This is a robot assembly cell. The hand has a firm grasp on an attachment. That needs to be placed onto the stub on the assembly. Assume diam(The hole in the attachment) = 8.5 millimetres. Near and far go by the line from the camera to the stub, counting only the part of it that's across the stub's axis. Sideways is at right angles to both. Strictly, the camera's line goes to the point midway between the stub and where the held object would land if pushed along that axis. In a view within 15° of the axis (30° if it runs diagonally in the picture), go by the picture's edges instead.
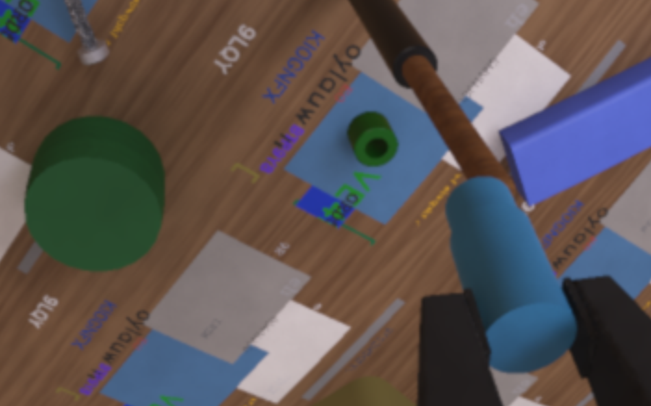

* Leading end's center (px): [478, 204]
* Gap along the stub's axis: 1 mm

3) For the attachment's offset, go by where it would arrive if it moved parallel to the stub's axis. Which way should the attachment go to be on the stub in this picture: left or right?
right

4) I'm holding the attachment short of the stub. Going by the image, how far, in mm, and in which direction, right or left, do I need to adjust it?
5 mm, right
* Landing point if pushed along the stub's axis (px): [476, 202]
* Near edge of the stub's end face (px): [490, 180]

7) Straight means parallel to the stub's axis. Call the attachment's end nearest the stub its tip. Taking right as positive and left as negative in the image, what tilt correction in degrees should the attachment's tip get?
-6°

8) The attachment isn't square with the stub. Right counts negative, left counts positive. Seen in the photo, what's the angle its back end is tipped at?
6°
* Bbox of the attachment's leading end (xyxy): [444, 175, 511, 232]
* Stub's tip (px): [497, 193]
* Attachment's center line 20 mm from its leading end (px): [501, 264]
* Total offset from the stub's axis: 5 mm
